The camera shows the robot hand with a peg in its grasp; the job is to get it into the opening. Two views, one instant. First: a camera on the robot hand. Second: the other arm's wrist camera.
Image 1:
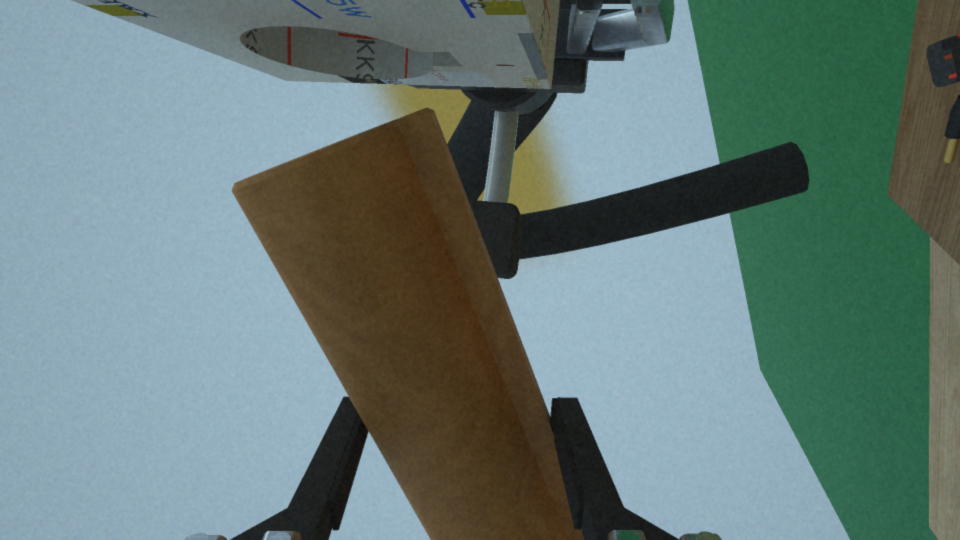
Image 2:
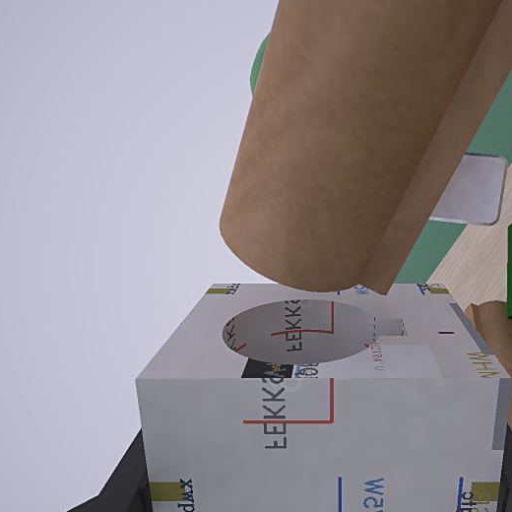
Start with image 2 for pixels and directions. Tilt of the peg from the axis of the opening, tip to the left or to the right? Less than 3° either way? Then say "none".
Left
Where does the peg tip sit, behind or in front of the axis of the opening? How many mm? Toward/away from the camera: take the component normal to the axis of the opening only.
6 mm behind
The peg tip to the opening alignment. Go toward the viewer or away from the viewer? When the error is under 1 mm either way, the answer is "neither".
Toward
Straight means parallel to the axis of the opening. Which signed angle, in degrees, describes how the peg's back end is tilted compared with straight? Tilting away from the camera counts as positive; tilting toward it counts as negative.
-19°
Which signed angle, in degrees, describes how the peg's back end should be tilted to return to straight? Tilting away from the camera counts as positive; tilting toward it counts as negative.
+19°
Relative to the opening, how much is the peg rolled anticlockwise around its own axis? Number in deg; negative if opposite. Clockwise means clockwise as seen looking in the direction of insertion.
-12
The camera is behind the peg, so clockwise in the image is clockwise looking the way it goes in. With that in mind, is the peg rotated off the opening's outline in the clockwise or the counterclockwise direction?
It's rotated off in the clockwise direction.
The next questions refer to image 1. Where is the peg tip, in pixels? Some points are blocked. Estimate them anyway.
(319, 149)
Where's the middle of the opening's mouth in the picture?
(341, 57)
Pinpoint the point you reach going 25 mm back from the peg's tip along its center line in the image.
(367, 249)
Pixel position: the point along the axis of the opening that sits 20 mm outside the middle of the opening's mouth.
(339, 149)
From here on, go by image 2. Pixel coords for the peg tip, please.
(295, 244)
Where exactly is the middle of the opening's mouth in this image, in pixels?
(302, 326)
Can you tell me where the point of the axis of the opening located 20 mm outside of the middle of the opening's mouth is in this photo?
(300, 252)
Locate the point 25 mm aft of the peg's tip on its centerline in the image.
(328, 157)
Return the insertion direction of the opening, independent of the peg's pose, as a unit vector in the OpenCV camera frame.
[0.00, 0.96, 0.28]
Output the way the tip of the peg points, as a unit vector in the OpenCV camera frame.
[-0.36, 0.78, 0.51]
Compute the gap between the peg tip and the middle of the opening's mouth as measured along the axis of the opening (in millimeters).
21
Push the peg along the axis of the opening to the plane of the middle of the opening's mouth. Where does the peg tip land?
(297, 318)
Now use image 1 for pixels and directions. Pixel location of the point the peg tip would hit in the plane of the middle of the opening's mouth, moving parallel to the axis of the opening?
(320, 50)
